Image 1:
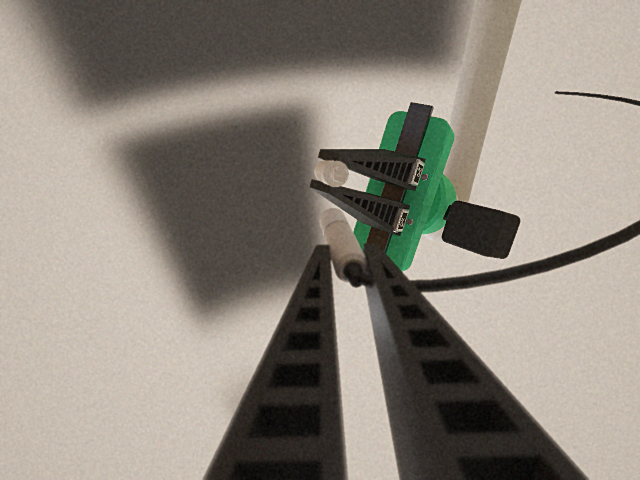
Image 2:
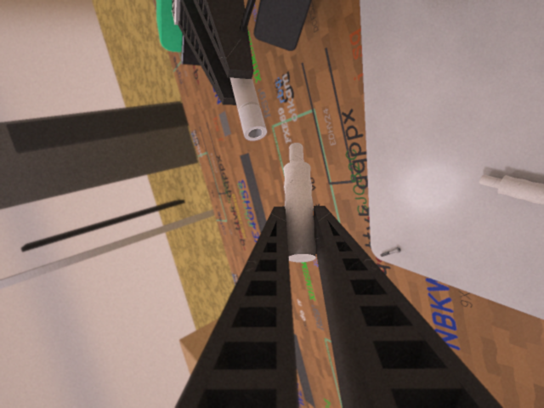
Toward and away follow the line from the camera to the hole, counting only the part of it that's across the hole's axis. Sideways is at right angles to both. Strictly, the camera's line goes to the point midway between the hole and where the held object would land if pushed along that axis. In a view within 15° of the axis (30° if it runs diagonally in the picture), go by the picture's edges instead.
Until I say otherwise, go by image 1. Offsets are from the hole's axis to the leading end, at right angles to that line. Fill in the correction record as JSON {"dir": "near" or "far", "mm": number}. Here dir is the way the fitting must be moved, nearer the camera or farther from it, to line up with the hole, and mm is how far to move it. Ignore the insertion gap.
{"dir": "far", "mm": 10.8}
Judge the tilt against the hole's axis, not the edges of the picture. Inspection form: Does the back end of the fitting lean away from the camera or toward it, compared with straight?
The back end leans 12.1° away from the camera.
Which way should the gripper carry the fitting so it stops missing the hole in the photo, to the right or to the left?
It should carry it to the left.
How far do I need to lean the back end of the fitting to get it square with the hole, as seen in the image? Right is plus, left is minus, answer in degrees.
6.3°
